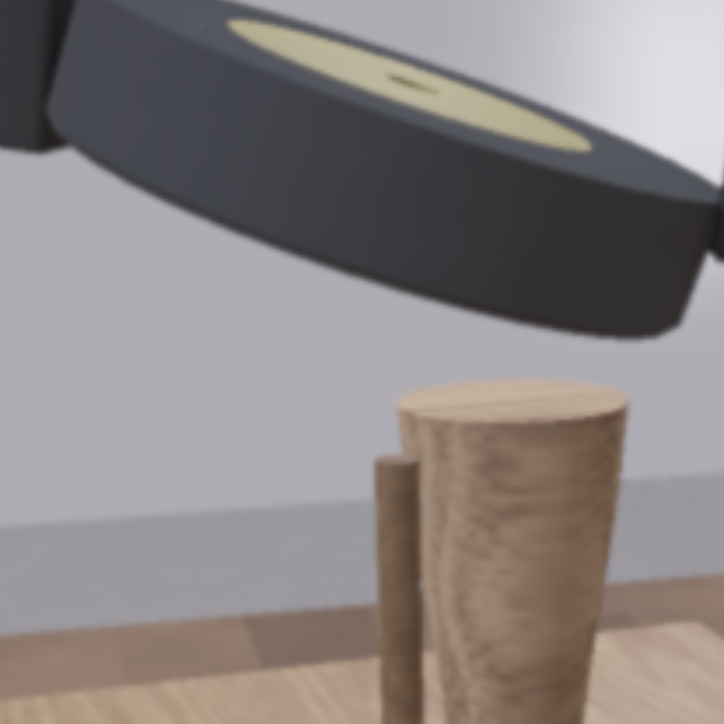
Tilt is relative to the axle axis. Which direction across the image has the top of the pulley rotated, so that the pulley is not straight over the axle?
Right
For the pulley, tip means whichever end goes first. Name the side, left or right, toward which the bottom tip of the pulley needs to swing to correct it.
right
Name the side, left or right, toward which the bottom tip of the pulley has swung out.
left
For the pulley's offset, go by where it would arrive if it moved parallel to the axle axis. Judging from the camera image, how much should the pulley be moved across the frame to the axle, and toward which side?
1.8 mm toward the right
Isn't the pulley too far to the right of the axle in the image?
No
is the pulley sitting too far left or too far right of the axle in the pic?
too far left
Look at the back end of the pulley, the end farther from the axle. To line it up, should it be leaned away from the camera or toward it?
Away
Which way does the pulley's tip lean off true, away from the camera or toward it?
Away
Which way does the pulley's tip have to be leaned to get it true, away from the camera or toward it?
Toward
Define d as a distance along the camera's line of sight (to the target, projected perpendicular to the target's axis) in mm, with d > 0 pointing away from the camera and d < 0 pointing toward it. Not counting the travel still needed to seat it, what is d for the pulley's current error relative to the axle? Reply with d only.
-5.6
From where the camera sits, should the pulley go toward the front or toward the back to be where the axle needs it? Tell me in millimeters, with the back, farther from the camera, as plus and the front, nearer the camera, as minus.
+5.6 mm
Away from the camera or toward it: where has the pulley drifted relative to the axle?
Toward it
